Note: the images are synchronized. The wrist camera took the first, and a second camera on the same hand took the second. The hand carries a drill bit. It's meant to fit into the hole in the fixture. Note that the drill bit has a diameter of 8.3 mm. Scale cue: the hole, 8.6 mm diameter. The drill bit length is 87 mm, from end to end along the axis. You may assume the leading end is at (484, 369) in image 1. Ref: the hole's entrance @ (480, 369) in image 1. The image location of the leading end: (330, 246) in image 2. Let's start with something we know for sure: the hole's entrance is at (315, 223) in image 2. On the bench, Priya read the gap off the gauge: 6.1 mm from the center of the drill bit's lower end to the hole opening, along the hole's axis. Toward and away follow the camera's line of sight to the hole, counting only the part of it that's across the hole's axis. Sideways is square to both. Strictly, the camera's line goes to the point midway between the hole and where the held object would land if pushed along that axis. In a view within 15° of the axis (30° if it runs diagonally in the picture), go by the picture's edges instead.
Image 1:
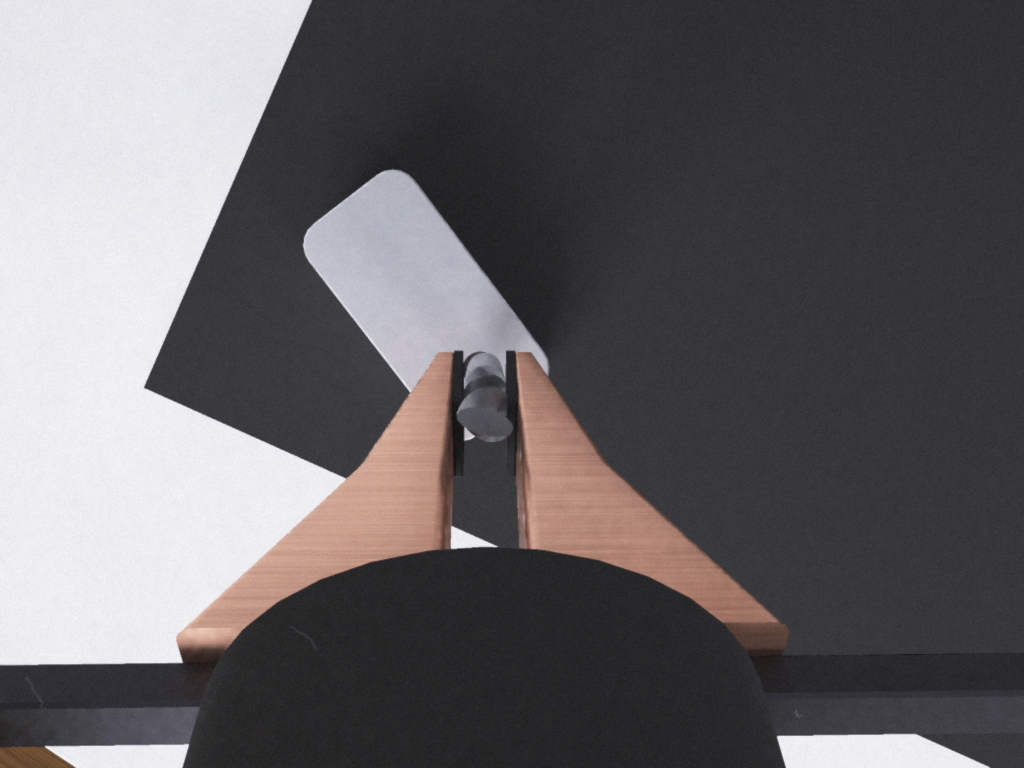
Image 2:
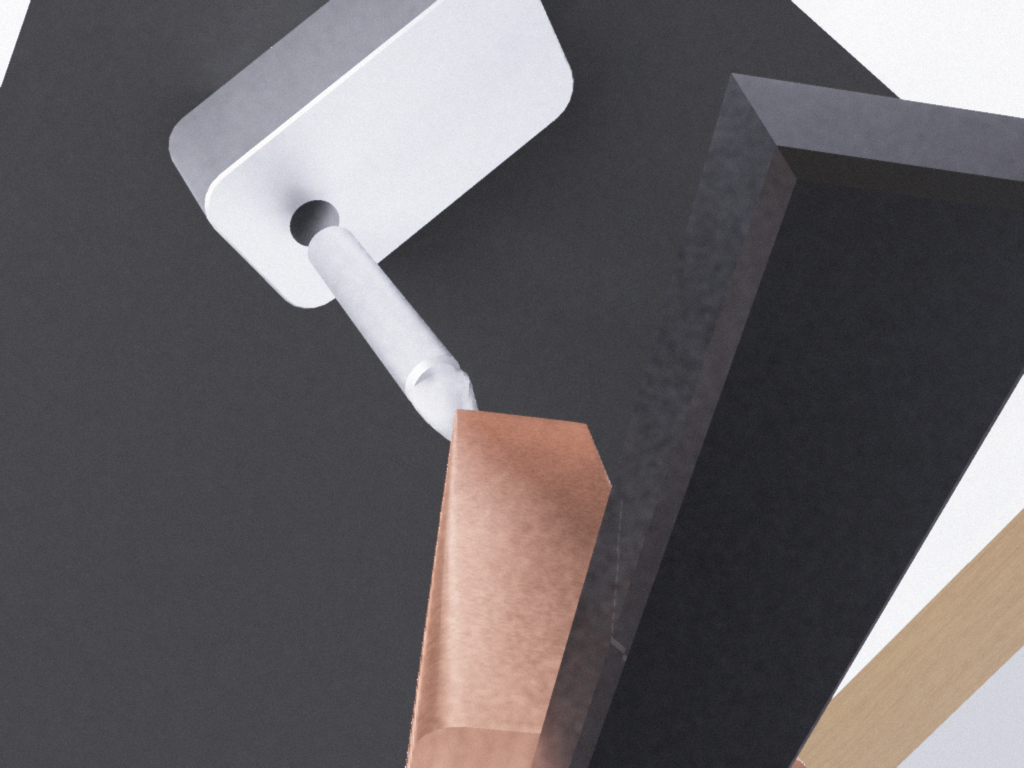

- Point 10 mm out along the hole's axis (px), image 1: (480, 372)
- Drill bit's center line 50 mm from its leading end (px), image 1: (484, 393)
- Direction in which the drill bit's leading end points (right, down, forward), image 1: [-0.03, -0.10, 0.99]
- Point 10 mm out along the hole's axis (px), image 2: (337, 252)
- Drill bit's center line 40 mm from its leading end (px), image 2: (438, 387)
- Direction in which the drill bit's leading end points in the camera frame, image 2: [-0.49, -0.57, 0.66]
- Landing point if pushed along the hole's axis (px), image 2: (316, 229)
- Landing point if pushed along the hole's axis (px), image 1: (484, 367)

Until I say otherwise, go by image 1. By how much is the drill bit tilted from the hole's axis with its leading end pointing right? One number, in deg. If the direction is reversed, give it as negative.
0
